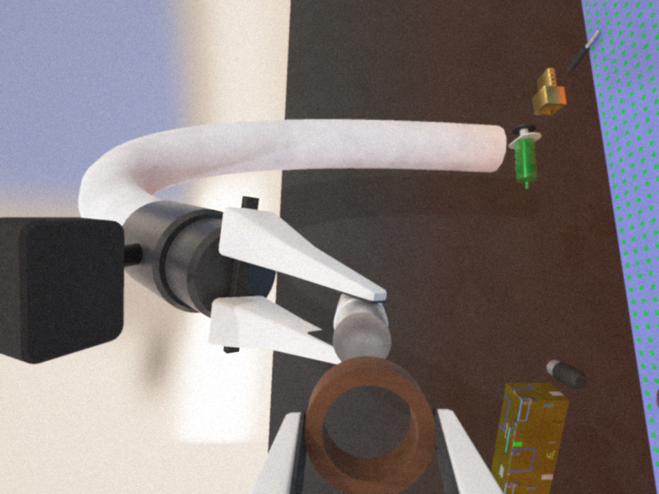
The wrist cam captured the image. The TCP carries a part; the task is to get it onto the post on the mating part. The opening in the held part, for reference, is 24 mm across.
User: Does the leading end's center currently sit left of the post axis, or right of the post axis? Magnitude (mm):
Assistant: 0 mm
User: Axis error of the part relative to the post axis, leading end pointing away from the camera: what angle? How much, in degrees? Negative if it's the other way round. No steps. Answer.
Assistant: 1.1
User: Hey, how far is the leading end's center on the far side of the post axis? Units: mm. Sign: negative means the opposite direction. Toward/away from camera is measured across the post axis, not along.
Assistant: 13
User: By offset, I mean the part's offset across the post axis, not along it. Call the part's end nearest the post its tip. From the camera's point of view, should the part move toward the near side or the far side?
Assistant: Toward the near side.
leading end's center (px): (367, 414)
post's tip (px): (361, 341)
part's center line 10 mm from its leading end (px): (369, 432)
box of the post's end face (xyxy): [332, 312, 391, 370]
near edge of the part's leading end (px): (363, 355)
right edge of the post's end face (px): (391, 340)
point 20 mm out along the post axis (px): (362, 360)
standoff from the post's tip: 26 mm
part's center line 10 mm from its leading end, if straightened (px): (368, 433)
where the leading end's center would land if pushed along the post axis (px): (365, 379)
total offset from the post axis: 13 mm
